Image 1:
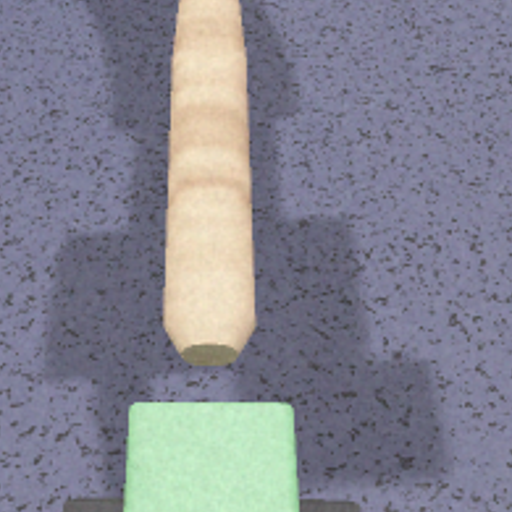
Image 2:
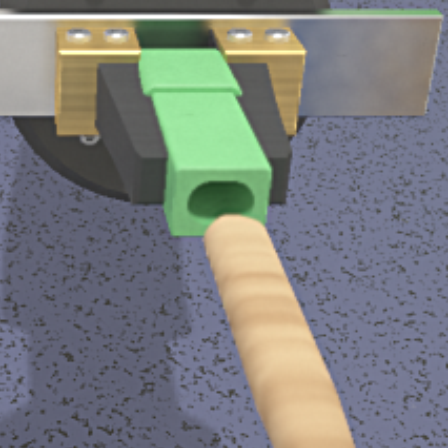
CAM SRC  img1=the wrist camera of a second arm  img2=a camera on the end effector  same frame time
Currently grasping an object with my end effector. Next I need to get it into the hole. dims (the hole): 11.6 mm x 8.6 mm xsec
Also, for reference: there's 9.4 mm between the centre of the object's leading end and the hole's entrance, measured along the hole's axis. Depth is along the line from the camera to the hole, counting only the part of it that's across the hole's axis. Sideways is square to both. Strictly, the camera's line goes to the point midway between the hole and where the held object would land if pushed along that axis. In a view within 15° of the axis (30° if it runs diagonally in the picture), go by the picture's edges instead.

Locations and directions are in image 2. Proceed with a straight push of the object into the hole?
Yes. It's lined up and straight, so push it straight in.
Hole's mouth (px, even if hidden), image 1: (211, 433)
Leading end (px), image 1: (209, 355)
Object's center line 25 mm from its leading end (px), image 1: (209, 184)
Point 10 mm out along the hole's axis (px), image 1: (211, 350)
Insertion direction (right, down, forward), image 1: [-0.02, 0.73, -0.69]
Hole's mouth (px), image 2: (220, 203)
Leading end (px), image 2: (231, 227)
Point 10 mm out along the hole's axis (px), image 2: (230, 229)
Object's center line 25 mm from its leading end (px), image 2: (260, 306)
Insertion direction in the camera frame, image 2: [0.00, -0.47, 0.88]
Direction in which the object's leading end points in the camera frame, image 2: [0.00, -0.47, 0.88]
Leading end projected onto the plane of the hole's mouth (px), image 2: (221, 202)
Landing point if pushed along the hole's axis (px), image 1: (209, 432)
